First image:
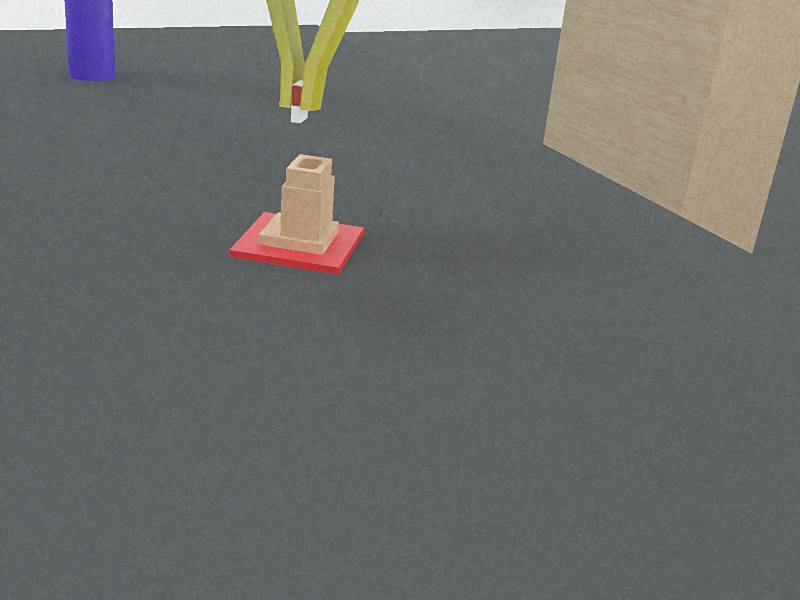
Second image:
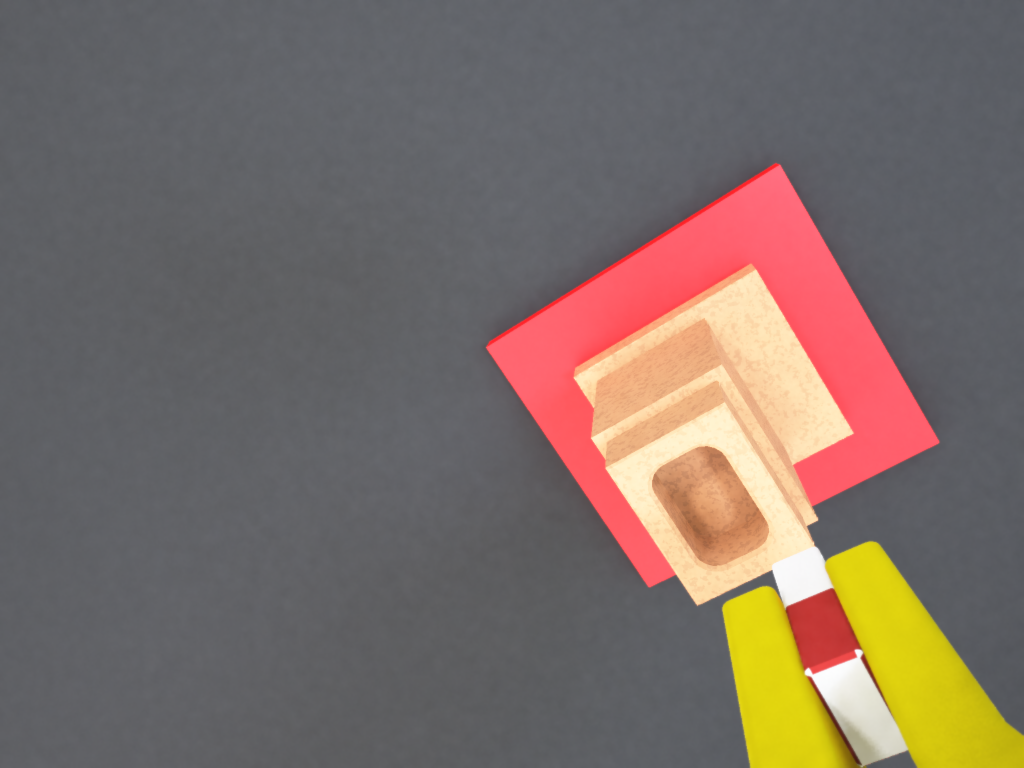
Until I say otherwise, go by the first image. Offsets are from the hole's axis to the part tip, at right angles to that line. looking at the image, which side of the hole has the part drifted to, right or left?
left
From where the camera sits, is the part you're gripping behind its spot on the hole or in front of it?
Behind
